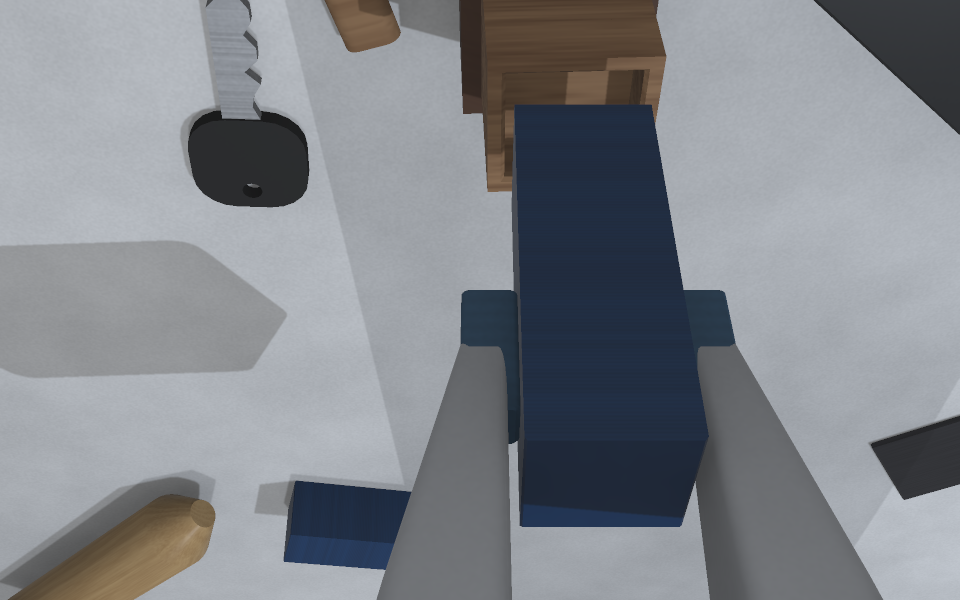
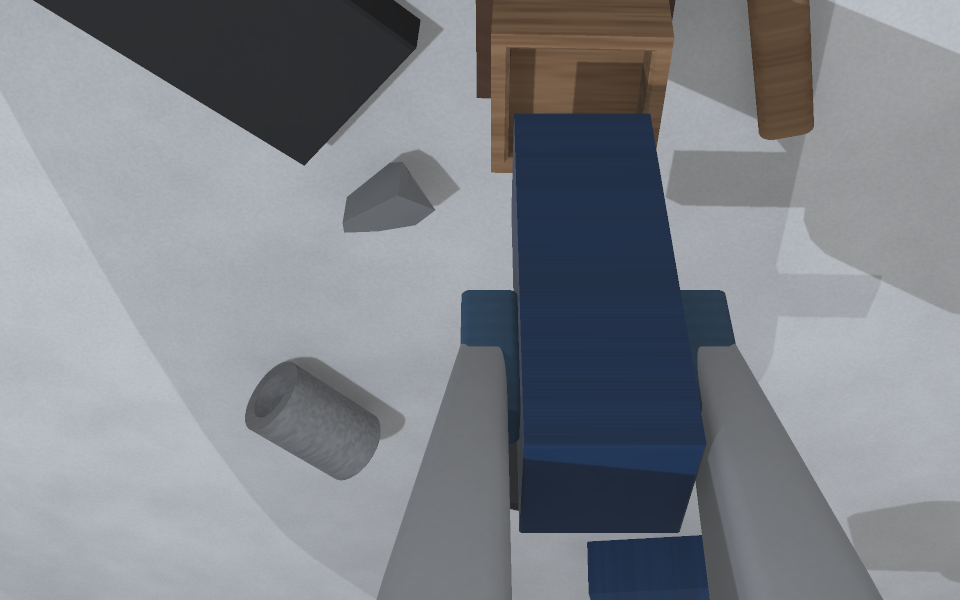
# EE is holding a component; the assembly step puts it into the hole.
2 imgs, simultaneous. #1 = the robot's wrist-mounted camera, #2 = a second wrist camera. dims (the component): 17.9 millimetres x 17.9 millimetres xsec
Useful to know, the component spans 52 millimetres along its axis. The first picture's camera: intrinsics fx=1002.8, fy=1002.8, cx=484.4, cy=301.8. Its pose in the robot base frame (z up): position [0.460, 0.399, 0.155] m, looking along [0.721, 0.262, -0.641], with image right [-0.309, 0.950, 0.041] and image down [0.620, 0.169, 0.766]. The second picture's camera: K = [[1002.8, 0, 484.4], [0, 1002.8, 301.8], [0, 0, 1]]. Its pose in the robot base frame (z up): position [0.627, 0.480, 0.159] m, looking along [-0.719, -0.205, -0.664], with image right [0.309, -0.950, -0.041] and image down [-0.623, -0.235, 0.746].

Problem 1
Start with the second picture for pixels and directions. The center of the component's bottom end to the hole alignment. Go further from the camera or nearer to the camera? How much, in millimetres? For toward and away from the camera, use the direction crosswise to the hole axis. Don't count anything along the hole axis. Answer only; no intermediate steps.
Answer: 2.6 mm nearer

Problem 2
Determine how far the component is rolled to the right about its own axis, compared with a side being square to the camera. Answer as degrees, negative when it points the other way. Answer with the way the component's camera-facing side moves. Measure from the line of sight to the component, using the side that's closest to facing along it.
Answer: 8

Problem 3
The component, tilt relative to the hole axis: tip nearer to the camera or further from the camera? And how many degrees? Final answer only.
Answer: 1° nearer

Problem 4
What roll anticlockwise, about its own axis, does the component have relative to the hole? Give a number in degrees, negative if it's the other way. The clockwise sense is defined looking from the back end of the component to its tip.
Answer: 0

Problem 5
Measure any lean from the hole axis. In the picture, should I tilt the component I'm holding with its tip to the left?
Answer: No

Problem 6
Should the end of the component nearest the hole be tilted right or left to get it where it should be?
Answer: right
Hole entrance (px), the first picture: [571, 128]
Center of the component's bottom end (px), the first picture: [578, 155]
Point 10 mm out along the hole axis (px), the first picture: [578, 175]
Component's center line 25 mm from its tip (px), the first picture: [590, 292]
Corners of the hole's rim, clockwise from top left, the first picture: [506, 76], [645, 72], [630, 175], [504, 179]
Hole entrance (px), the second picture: [576, 109]
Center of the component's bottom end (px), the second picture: [577, 163]
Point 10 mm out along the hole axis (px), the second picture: [578, 155]
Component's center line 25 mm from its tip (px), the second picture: [589, 300]
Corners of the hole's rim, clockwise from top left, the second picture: [510, 50], [652, 53], [636, 163], [508, 159]
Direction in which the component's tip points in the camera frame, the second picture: [0.00, -0.76, 0.65]
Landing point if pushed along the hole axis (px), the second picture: [576, 123]
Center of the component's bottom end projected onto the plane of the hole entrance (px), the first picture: [571, 114]

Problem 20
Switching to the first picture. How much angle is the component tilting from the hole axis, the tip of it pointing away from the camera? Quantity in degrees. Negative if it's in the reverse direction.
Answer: 1
